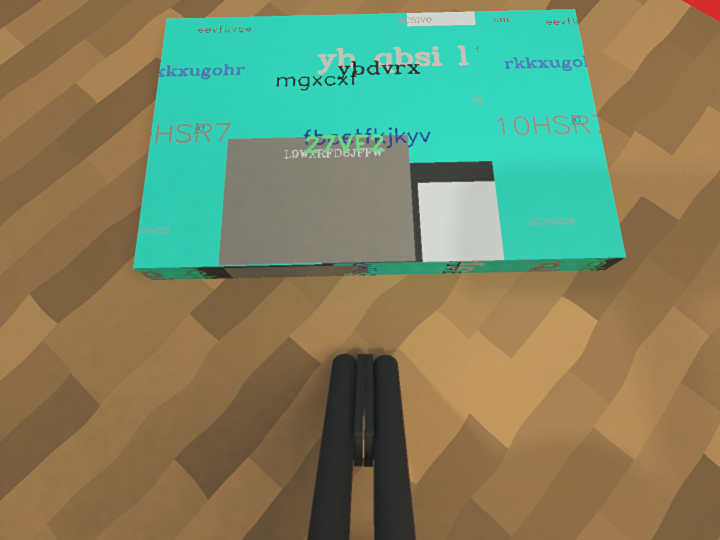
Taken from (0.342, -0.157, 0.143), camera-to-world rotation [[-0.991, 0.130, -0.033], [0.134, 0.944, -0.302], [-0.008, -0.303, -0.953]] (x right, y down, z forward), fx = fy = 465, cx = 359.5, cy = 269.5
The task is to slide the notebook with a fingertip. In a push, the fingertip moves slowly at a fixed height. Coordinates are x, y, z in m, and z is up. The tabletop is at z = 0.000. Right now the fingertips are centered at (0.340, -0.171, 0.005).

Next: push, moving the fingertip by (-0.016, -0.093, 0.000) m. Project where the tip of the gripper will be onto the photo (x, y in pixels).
(374, 96)

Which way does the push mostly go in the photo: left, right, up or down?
up

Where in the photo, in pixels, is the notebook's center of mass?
(374, 137)

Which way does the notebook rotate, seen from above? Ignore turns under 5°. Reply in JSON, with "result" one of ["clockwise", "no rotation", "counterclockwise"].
{"result": "no rotation"}
